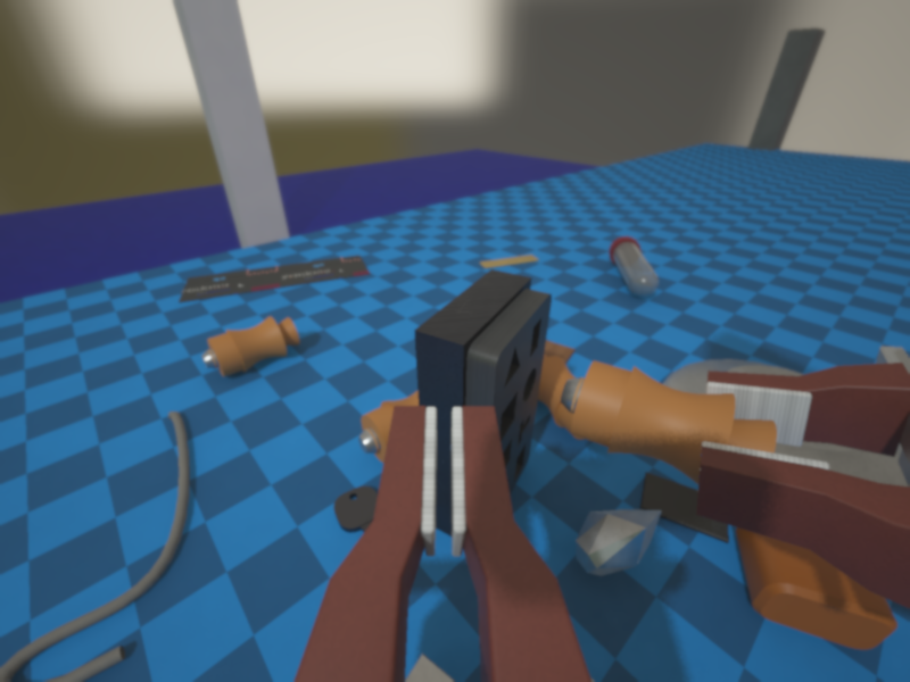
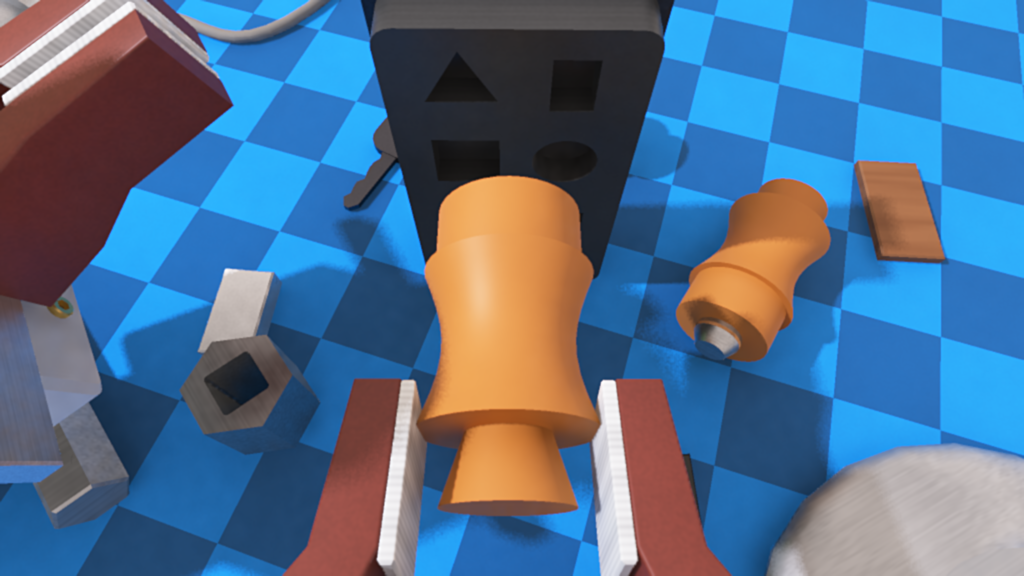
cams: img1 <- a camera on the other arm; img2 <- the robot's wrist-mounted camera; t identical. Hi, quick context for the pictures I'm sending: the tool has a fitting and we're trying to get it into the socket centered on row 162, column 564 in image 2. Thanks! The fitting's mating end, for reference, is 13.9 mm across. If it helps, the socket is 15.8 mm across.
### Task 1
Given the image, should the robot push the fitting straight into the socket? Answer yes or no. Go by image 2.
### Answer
No. Shift the fitting 12.5 mm right and 14.0 mm farther from the camera. Then push it straight in.
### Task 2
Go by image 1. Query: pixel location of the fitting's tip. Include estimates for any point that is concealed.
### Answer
(564, 391)
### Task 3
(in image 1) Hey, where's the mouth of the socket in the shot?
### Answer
(529, 385)
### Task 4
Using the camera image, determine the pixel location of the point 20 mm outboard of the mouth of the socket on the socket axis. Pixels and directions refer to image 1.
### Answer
(575, 400)
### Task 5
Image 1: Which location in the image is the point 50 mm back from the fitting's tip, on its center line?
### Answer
(715, 440)
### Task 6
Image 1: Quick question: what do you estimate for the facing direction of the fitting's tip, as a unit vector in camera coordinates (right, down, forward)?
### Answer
[-0.86, -0.26, 0.43]
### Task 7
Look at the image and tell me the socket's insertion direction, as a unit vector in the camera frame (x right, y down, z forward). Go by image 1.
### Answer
[-0.86, -0.26, 0.43]
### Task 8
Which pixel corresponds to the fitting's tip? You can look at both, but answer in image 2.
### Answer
(509, 189)
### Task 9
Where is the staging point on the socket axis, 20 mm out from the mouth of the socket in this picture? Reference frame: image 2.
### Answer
(567, 233)
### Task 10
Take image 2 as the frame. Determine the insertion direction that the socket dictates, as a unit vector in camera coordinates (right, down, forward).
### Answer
[0.00, -0.89, 0.45]
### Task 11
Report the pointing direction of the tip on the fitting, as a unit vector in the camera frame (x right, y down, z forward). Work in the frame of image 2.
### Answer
[0.00, -0.89, 0.45]
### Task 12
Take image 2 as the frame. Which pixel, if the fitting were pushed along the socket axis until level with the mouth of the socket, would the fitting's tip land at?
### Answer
(509, 124)
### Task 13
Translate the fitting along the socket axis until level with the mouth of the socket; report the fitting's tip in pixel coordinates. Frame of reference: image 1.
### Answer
(521, 377)
